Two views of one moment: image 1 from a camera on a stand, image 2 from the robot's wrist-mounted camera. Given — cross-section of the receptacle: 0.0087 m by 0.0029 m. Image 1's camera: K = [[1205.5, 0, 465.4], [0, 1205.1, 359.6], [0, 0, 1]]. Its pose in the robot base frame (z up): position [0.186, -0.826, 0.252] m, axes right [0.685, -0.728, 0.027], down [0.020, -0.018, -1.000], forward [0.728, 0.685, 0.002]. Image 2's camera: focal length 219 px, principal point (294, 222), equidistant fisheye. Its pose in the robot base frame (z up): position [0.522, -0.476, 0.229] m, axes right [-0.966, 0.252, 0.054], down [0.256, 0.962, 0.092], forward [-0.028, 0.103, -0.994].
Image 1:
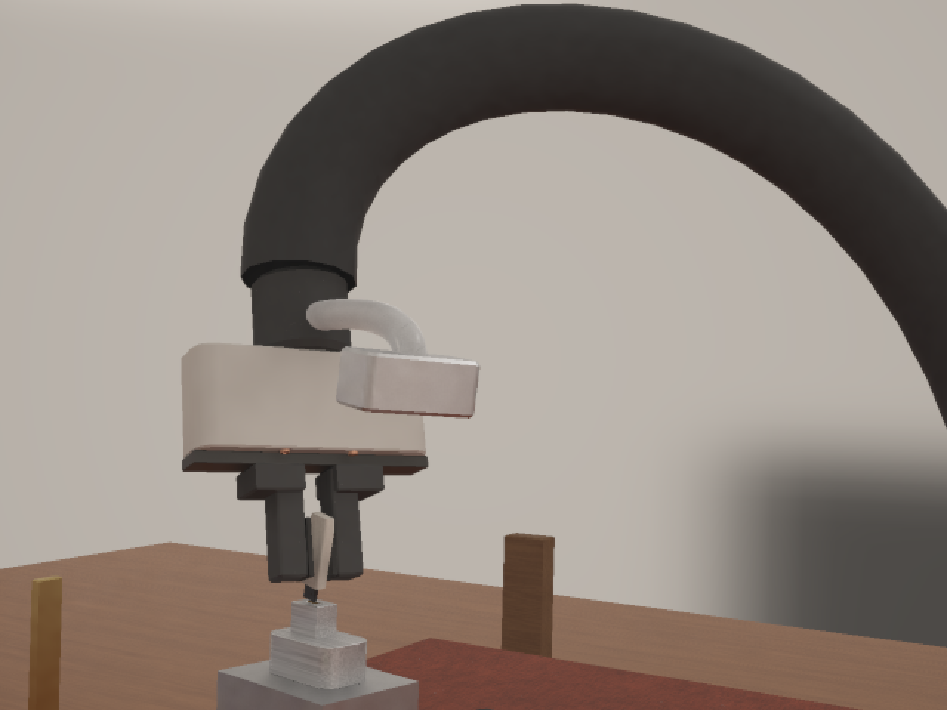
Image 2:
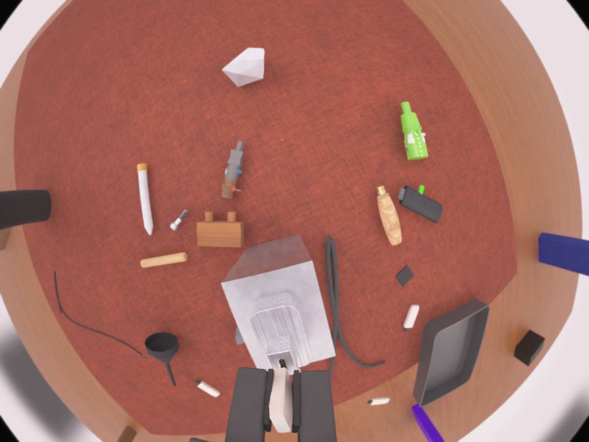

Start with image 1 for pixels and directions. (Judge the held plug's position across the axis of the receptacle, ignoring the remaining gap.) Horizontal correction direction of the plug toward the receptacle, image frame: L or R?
R
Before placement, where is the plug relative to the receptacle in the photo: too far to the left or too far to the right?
It's too far to the left.
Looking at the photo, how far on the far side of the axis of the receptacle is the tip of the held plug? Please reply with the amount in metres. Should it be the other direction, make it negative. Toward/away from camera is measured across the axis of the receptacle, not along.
0.0029
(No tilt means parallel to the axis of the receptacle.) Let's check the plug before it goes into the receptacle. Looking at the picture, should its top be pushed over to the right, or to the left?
Left
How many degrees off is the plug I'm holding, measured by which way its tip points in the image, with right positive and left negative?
-7°
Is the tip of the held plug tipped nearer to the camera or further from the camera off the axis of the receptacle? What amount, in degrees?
further, 8°
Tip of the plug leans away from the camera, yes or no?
Yes
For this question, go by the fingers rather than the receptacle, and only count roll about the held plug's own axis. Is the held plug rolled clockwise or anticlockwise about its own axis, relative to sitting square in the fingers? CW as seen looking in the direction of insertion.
anticlockwise
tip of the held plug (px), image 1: (309, 599)
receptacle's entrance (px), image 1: (314, 602)
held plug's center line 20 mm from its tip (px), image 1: (316, 557)
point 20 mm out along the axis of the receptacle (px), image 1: (315, 558)
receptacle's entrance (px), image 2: (283, 364)
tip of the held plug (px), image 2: (284, 370)
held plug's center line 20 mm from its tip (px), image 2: (282, 393)
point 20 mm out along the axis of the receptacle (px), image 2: (283, 392)
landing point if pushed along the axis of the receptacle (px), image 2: (284, 369)
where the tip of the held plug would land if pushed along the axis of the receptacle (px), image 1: (309, 601)
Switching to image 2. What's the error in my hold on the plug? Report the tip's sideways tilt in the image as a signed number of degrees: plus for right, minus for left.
3°
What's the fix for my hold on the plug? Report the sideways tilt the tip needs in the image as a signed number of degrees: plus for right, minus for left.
-3°
